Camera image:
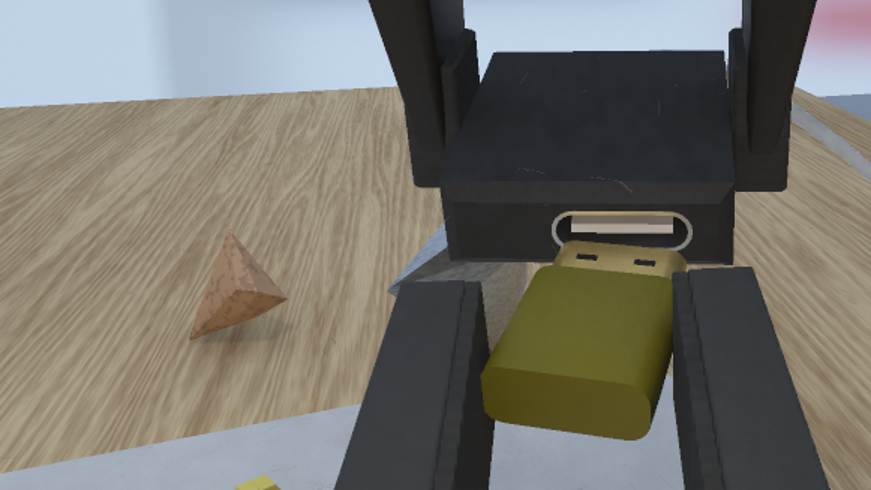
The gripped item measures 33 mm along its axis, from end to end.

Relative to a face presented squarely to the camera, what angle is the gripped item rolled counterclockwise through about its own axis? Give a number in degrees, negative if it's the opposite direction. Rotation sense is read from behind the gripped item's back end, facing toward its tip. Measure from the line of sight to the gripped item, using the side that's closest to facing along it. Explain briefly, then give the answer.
Across its tip, its midline runs from [561, 253] to [686, 265]
Square to the camera, that would run from [563, 234] to [682, 284]
So it's rolled about 20° counterclockwise
=> 20
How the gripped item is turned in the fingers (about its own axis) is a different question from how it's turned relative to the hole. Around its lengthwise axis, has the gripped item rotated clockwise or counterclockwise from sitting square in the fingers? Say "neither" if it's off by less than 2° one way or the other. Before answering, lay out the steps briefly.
Across its tip, its midline runs from [561, 253] to [686, 265]
Square in the fingers, that would run from [561, 254] to [686, 265]
So it's rolled about 1° clockwise
=> neither
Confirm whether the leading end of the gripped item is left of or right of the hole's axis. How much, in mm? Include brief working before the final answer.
Tip at [622, 259], hole at [621, 231]
Gap along the axis ≈ 3.8 mm
Pushed straight in, it lands at [624, 244]
Its miss has a component of 4.0 px right
Scale that way ≈ 6.69 px/mm
Offset = 4.0 / 6.69 = 0.6 mm
=> 0.6 mm right
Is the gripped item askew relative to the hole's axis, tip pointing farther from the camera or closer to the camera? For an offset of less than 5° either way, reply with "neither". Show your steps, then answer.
If it were straight, the gripped item would be seen about 36° from end-on
It's seen about 34° from end-on
Its back end leans 36 - 34 = 2° closer to the camera, so its tip points farther from the camera
=> neither
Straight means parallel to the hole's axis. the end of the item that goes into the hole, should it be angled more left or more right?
left
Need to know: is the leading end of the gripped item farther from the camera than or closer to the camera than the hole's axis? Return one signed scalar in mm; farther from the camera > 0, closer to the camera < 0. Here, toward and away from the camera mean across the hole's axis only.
2.3
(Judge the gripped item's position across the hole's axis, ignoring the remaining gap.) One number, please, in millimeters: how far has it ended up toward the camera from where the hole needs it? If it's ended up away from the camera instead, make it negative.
-2.3 mm
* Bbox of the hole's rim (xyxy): [556, 214, 687, 248]
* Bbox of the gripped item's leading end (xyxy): [560, 240, 686, 279]
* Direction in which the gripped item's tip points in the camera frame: [0.25, -0.39, 0.89]
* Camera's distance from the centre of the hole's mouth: 15.0 cm
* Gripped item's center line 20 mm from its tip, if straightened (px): [614, 349]
